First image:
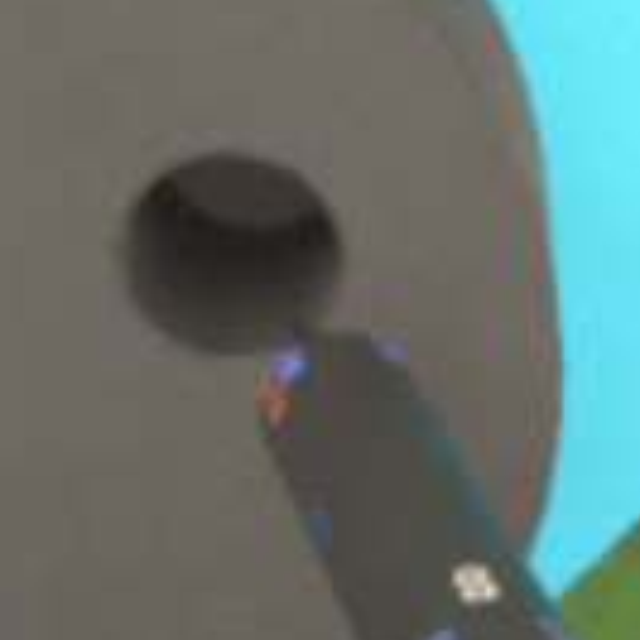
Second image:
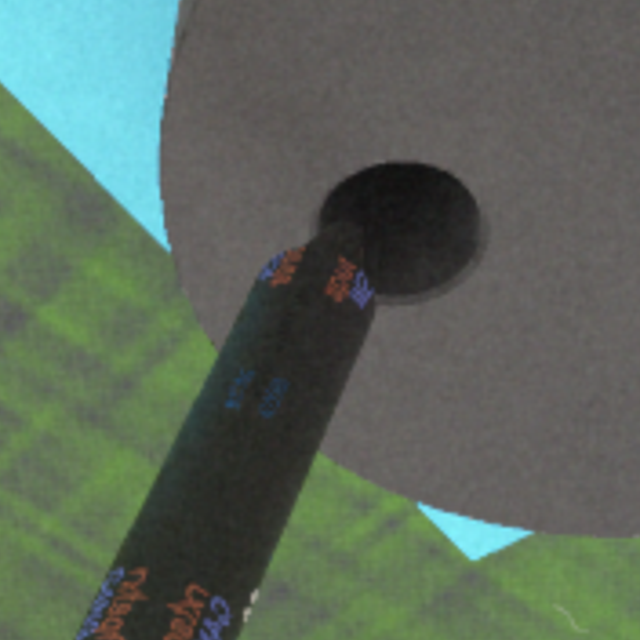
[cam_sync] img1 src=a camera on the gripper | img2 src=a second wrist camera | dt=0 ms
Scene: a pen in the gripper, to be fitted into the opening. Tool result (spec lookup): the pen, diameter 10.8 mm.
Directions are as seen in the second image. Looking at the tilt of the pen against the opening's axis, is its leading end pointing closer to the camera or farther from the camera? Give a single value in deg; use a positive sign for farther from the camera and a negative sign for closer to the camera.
2
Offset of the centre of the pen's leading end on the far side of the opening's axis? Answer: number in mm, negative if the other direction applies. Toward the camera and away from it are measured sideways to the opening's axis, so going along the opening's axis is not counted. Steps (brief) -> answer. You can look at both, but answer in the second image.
The second image: leading end at [353, 216], opening at [398, 234]
The first image: leading end at [299, 332], opening at [231, 261]
Let g be the gap along the axis, d the offset away from the second image's camera, and s the offset to the right in the second image
s ≈ -4.1 mm
In the second image it looks -1.9 mm out along the axis: 0.57 g + 0.82 d + 0.01 s = -1.9
In the first image it looks 4.0 mm out along the axis: 0.36 g - 0.86 d + 0.36 s = 4.0
Solving: g = 3.7 mm, d = -4.8 mm
Answer: -4.8
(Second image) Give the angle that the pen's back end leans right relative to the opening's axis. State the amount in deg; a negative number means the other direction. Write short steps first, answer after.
Leading end at [353, 216]
50 mm back along its center line: [191, 565]
If it were straight, that would be at [344, 595]
The difference has a component of 153.5 px left
At about 13.47 px/mm, that's 153.5 / 13.47 = 11.4 mm
Its back end leans asin(11.4 / 50) = 13° that way, so its leading end points right
Answer: -13
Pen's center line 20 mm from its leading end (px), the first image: [357, 441]
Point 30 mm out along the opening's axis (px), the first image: [197, 431]
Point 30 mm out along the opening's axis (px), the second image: [398, 438]
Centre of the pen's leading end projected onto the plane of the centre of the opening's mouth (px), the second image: [354, 193]
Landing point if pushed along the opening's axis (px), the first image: [302, 313]
